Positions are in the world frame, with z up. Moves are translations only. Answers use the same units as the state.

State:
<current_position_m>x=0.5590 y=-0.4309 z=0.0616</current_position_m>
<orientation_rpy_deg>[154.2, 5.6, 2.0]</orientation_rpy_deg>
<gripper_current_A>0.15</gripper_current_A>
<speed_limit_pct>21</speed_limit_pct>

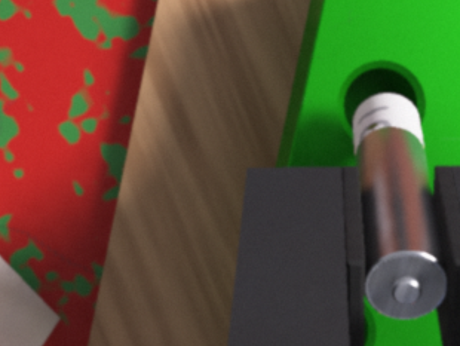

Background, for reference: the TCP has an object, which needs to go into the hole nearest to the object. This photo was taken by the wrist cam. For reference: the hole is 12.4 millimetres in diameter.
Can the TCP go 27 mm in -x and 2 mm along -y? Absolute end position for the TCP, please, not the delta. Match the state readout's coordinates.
x=0.5320 y=-0.4329 z=0.0616
